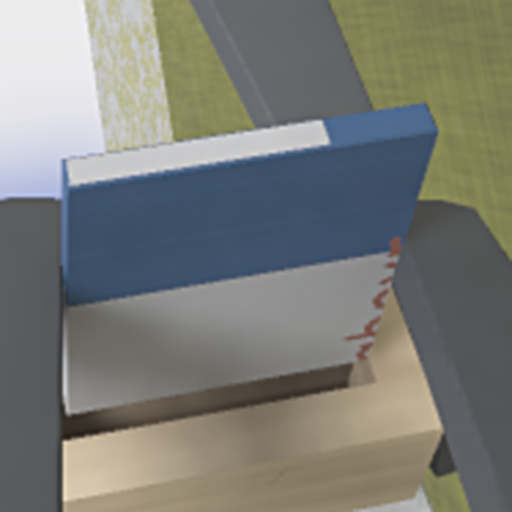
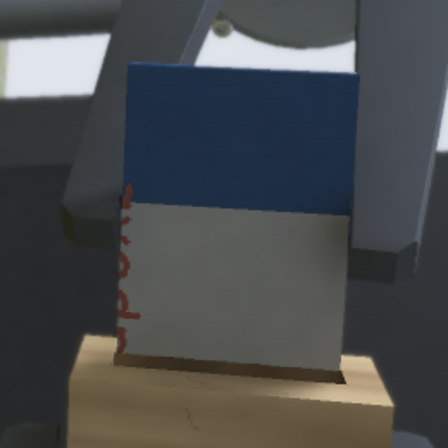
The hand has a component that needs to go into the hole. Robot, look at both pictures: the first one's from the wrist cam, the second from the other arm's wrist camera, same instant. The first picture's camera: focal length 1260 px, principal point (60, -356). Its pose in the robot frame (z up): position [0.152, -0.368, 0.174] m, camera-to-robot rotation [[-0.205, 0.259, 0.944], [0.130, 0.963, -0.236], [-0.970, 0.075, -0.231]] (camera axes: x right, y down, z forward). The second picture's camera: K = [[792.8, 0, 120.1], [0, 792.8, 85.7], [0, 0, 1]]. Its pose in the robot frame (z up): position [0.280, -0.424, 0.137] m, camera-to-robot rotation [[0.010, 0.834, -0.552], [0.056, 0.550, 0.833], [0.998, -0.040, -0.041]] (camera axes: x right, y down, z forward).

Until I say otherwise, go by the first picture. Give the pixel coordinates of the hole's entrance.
(215, 388)
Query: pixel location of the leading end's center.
(215, 373)
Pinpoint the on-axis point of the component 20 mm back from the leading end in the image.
(236, 241)
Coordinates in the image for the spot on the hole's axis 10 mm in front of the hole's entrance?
(224, 328)
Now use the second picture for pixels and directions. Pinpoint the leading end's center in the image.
(226, 358)
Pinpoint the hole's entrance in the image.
(226, 367)
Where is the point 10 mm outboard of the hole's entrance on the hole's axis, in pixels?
(231, 279)
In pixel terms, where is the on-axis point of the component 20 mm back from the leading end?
(235, 179)
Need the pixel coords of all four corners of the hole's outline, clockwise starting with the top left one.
(114, 351), (341, 370), (346, 384), (110, 365)
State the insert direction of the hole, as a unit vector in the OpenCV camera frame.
[-0.04, 0.99, 0.10]
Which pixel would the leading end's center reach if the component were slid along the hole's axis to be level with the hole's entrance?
(225, 369)
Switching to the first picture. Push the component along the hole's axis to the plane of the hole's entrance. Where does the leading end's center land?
(214, 381)
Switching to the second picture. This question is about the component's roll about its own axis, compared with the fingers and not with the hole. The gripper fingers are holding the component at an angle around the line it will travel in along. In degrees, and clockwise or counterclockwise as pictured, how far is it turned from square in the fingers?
9.9 degrees, counterclockwise
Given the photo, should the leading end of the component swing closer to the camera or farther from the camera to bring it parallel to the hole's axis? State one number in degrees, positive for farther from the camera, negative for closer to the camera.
0.0
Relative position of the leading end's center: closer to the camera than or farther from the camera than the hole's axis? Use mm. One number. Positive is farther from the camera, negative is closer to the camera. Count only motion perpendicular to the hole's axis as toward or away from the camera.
-1
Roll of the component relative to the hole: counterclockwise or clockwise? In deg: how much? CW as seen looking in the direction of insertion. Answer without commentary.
0.0°
